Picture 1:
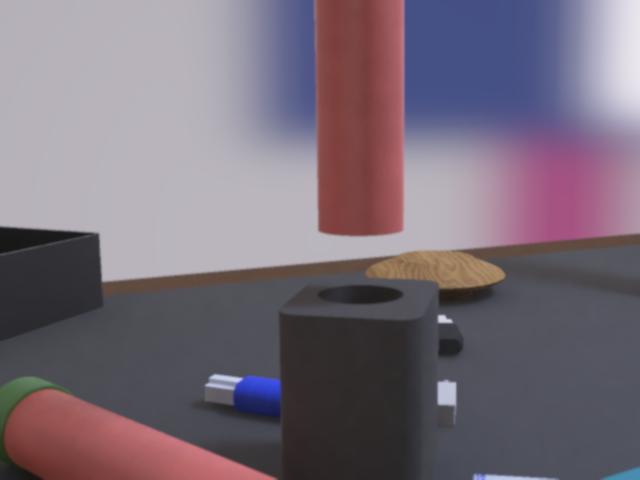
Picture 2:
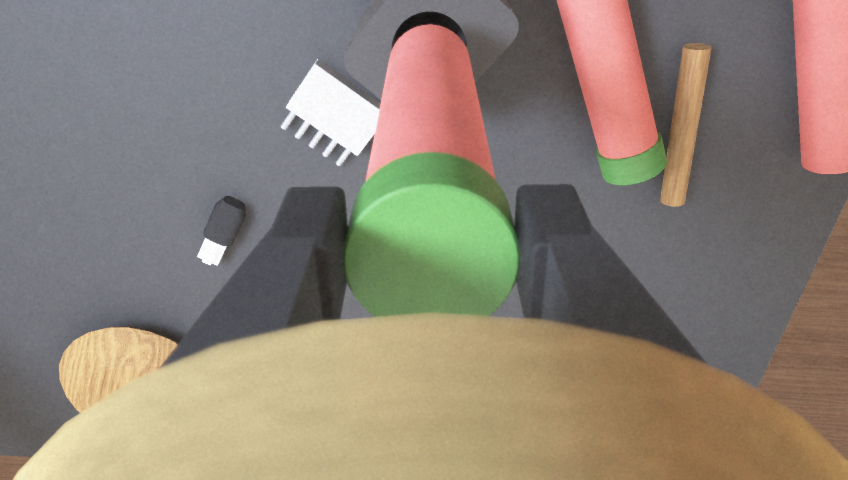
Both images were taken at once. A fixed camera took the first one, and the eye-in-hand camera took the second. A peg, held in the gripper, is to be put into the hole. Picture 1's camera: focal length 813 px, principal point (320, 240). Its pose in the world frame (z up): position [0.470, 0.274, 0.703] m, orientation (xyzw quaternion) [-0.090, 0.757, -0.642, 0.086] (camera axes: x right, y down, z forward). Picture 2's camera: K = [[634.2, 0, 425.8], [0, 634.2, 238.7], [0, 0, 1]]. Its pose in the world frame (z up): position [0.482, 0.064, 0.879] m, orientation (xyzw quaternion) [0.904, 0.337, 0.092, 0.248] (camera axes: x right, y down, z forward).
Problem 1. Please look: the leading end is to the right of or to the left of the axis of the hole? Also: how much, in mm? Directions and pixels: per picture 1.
0.2 mm right
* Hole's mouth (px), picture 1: (360, 294)
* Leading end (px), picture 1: (360, 229)
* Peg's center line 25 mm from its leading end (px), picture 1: (360, 151)
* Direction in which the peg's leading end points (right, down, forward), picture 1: [0.02, 0.99, 0.16]
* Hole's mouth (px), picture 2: (429, 51)
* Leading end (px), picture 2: (429, 66)
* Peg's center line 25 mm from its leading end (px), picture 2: (429, 89)
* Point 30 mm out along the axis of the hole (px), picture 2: (429, 74)
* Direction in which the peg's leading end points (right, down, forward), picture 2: [0.00, -0.51, 0.86]
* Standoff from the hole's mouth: 21.4 mm
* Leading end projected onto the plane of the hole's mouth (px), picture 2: (429, 50)
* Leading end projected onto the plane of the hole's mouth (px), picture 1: (361, 294)
